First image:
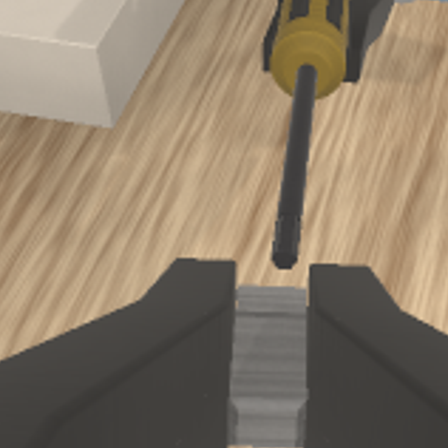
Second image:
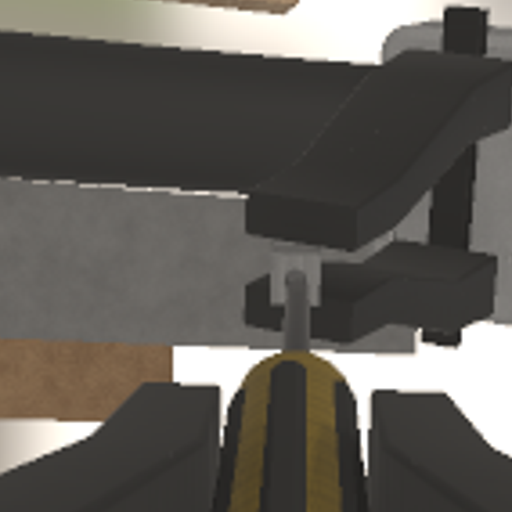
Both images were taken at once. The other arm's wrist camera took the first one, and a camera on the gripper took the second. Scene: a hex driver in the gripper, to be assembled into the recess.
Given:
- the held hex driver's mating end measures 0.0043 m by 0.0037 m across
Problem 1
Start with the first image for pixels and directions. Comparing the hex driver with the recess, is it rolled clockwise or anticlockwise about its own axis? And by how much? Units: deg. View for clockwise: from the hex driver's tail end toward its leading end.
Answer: Unclear from this view: somewhere between 14° clockwise and 16° anticlockwise. A closer look or another angle would help.
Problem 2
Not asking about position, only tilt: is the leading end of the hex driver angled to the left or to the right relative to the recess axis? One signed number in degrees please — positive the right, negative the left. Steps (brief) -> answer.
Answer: Leading end at (284, 260)
50 mm back along its center line: (303, 103)
If it were straight, that would be at (287, 103)
The difference has a component of 15.6 px to the right
At about 5.2 px/mm, that's 15.6 / 5.2 = 3.0 mm
Its tail end leans asin(3.0 / 50) = 3° that way, so its leading end points to the left
So: -3
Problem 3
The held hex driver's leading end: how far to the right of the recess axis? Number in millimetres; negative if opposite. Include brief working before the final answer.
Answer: Leading end at (284, 260), recess at (271, 308)
Gap along the axis ≈ 11.0 mm
Pushed straight in, it lands at (282, 306)
Its miss has a component of 11.5 px to the right
Scale that way ≈ 6.86 px/mm
Offset = 11.5 / 6.86 = 1.7 mm
So: +1.7
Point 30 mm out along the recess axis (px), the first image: (275, 194)
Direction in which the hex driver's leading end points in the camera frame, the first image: [-0.03, 0.64, -0.77]
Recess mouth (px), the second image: (295, 280)
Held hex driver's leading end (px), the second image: (297, 289)
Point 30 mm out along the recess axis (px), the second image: (293, 332)
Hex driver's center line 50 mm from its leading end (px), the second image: (295, 372)
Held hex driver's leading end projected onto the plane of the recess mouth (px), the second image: (298, 271)
